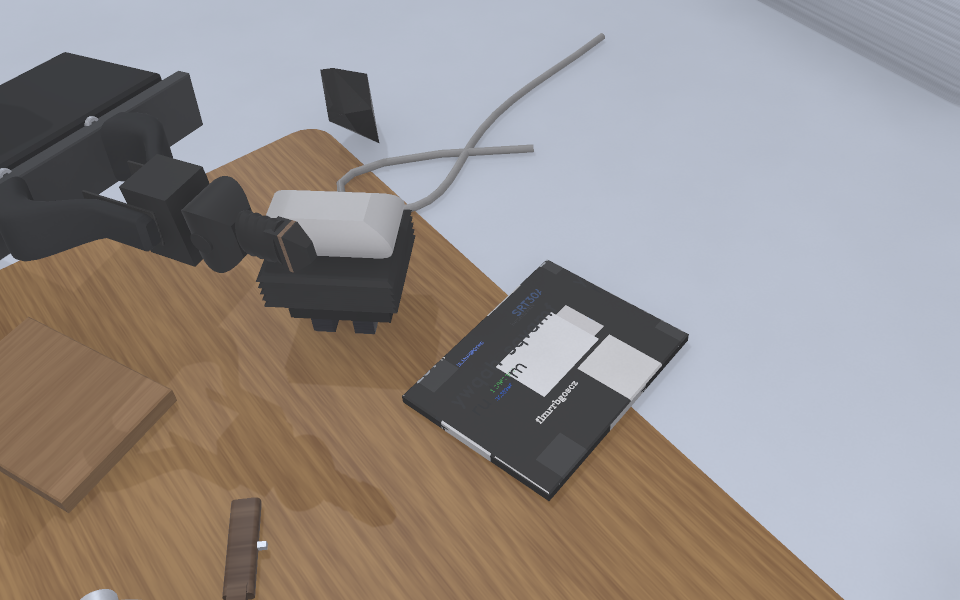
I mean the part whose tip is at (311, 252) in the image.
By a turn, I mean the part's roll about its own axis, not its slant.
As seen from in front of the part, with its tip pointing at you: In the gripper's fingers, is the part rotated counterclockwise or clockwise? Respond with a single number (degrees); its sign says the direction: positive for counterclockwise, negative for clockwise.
+7
